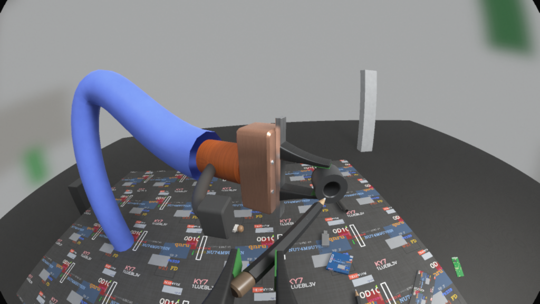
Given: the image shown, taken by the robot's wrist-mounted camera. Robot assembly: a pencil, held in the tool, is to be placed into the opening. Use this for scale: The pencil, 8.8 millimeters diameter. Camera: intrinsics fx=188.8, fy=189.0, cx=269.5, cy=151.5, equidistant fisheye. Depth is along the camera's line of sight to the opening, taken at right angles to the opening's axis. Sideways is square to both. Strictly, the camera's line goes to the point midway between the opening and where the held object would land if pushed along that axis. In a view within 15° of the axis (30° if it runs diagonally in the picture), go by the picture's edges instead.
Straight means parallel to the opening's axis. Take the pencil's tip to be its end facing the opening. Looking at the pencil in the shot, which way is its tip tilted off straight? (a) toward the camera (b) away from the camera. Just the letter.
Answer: b
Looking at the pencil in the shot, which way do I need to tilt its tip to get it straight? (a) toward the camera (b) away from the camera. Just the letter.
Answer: a
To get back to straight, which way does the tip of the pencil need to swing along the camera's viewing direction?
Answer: Toward the camera
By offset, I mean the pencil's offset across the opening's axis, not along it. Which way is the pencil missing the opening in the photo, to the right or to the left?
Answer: It's missing it to the left.
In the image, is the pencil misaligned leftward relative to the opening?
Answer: Yes
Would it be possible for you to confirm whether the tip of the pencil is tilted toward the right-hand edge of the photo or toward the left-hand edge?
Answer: It is tilted toward the right-hand edge.
